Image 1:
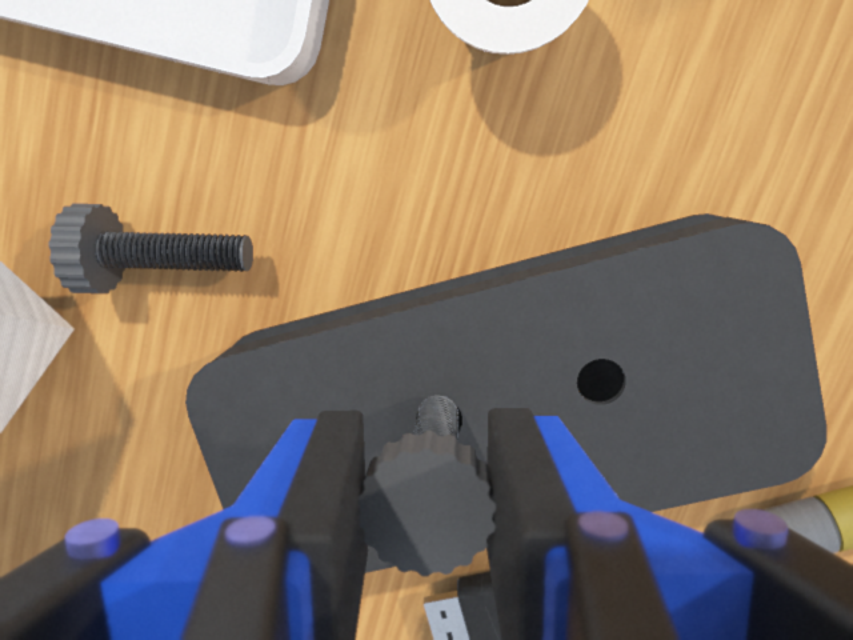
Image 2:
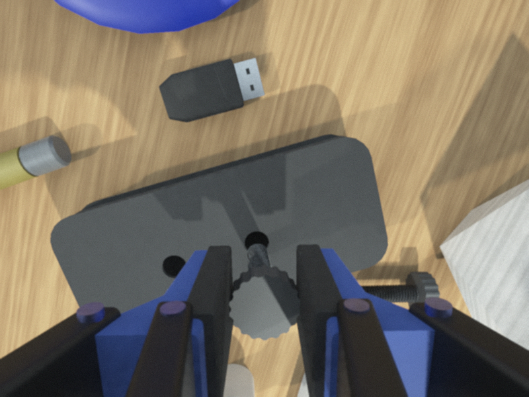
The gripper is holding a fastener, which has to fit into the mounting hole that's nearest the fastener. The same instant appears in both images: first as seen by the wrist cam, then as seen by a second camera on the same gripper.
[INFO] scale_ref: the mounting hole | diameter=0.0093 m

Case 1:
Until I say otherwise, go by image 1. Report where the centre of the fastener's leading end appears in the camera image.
(438, 413)

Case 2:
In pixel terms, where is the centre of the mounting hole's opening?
(439, 420)

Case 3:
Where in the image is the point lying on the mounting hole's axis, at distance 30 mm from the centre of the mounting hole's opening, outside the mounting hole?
(430, 494)

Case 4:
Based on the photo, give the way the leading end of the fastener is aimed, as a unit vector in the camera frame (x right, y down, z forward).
[0.06, -0.23, 0.97]

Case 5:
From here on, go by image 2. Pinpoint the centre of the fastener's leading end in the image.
(257, 253)

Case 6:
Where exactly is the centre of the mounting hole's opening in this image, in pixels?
(256, 242)

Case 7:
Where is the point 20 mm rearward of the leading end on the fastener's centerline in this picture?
(261, 278)

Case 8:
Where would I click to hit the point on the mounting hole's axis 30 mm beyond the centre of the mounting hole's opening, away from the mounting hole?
(262, 279)

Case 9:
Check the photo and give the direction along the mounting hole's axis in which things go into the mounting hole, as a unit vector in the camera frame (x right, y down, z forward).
[-0.07, -0.23, 0.97]

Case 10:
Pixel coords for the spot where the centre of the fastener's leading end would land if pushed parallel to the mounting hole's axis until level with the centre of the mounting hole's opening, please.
(257, 249)

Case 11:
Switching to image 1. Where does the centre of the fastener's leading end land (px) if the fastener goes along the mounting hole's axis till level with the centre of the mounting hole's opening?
(438, 407)

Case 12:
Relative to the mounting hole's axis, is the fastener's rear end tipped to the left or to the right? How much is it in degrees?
0.0°

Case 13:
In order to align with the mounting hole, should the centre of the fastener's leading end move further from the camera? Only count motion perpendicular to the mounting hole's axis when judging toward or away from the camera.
yes

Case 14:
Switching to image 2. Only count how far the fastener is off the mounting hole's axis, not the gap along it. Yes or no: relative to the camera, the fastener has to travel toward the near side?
Yes

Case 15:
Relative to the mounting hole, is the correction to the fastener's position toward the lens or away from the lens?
Toward the lens
